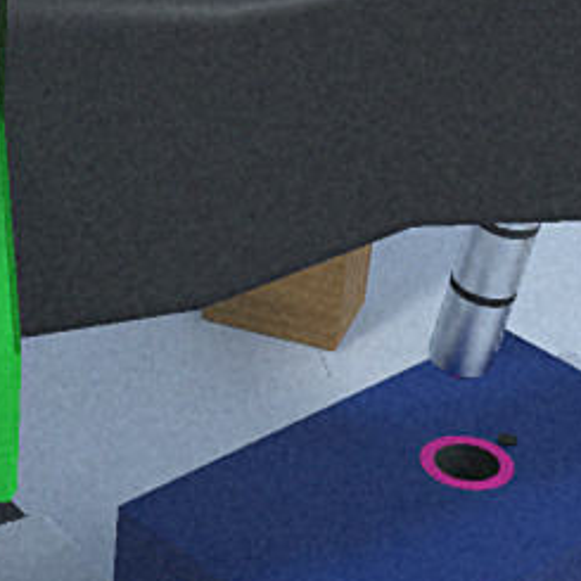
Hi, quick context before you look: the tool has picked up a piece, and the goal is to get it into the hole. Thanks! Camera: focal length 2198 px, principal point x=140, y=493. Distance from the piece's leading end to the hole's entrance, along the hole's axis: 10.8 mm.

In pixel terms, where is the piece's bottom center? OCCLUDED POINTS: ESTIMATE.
x=457, y=365
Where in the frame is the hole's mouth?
x=466, y=462
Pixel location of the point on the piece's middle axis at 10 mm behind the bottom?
x=485, y=279
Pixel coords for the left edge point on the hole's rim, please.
x=433, y=457
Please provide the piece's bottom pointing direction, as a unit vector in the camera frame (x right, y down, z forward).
[-0.18, 0.77, 0.62]
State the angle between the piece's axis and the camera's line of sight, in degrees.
57 deg
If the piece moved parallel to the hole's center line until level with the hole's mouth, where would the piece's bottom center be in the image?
x=441, y=458
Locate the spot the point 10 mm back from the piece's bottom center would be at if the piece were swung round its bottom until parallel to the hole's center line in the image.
x=472, y=274
